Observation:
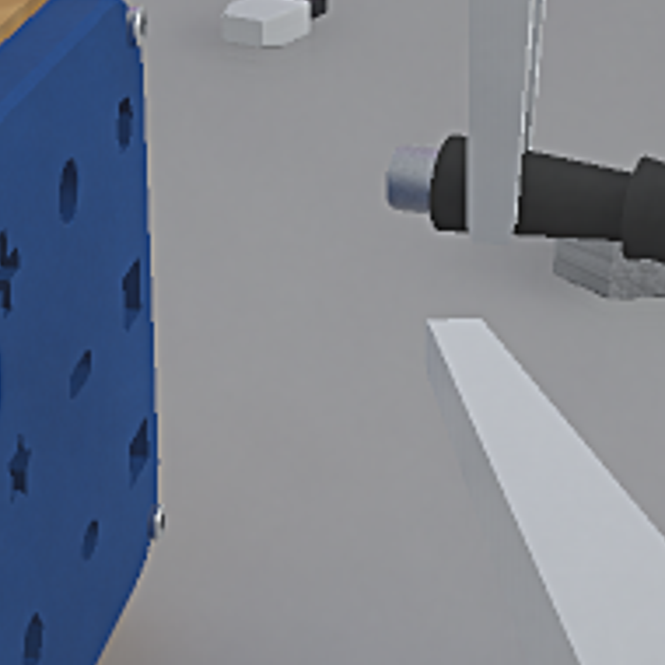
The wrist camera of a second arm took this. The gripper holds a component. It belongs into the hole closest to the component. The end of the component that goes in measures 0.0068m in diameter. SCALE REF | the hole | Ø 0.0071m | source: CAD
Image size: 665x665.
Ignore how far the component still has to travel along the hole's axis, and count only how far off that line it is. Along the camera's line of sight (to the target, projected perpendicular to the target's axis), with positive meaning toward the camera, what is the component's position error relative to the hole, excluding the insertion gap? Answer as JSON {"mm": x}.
{"mm": 3}
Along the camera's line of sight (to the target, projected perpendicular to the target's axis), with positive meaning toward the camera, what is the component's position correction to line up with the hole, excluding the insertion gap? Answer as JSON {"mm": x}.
{"mm": -3}
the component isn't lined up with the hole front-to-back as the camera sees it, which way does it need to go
back, away from the camera
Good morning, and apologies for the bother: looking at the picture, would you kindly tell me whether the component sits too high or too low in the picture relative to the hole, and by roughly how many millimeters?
Too high, by 4 mm
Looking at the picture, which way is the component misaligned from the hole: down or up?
Up
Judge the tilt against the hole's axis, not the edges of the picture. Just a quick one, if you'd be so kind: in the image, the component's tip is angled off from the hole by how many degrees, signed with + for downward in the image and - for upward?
-4°
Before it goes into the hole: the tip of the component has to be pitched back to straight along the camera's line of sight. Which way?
Toward the lens
